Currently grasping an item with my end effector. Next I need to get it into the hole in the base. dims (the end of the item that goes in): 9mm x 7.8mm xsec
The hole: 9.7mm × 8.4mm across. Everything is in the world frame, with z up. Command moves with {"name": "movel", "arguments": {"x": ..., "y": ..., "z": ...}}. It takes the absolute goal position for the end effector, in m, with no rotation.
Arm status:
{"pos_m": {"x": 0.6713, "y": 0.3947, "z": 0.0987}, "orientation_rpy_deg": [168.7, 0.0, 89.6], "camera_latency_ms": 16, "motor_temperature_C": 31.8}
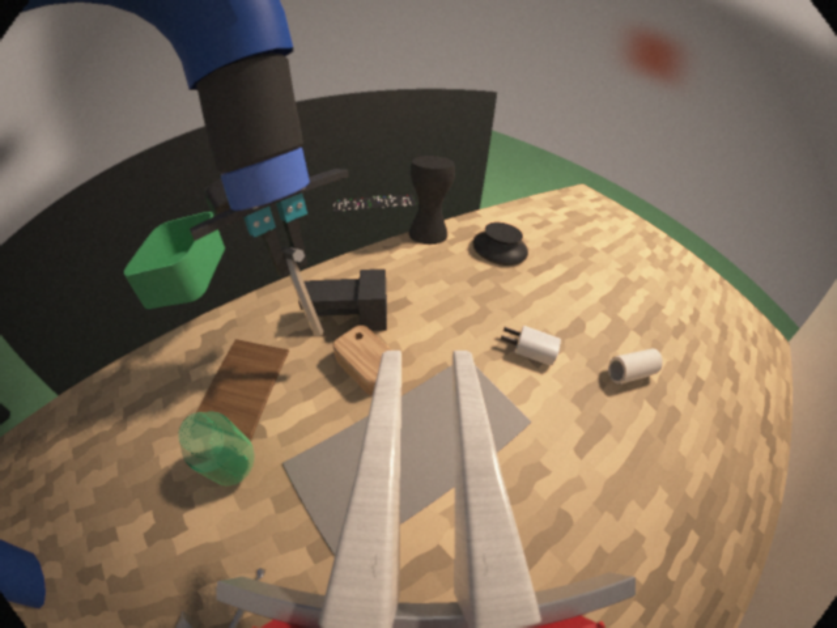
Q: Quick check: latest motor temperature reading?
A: 31.8 C
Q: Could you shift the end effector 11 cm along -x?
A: {"name": "movel", "arguments": {"x": 0.5613, "y": 0.3947, "z": 0.0987}}
